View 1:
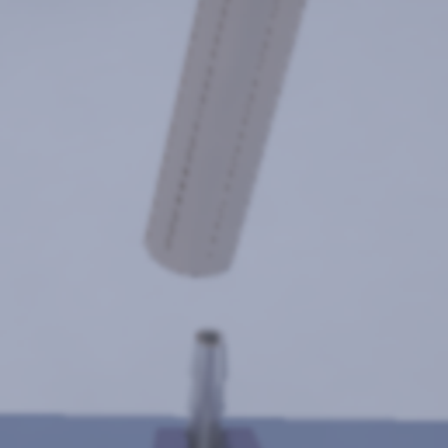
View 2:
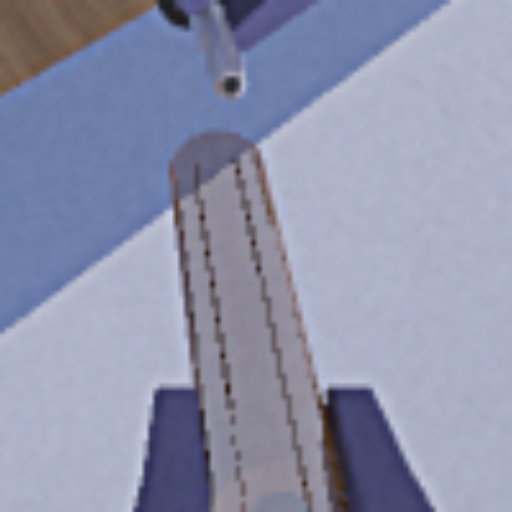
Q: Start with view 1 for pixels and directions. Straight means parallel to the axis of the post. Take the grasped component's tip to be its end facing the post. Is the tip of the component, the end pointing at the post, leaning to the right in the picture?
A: No

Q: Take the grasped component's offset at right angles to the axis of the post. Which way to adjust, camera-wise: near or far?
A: Near.

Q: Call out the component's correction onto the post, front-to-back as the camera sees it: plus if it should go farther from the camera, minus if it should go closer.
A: -6 mm

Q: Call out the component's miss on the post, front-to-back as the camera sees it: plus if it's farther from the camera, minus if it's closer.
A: +6 mm

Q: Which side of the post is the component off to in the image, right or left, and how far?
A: Left, 3 mm

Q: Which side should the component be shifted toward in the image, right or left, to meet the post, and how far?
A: Right, 3 mm
